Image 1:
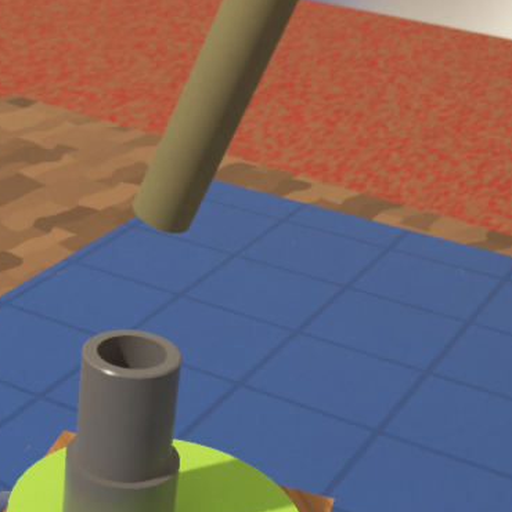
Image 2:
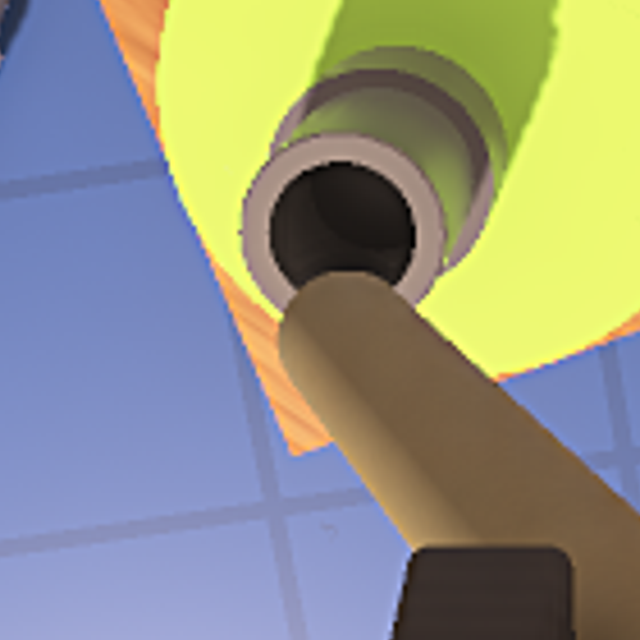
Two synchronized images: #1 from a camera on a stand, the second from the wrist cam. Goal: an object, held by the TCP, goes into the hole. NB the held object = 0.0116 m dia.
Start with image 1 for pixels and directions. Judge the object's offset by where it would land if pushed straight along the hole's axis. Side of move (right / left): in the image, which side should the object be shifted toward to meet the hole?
Left

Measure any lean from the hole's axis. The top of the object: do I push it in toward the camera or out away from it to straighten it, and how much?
Out away from the camera, 7.7 degrees

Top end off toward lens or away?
toward

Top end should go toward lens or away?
away

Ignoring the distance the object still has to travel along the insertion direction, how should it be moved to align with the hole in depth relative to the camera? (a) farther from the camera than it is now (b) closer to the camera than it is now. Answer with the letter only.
a

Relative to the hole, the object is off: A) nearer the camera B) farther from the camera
A

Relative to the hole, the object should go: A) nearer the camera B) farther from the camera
B

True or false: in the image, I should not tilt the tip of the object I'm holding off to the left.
True
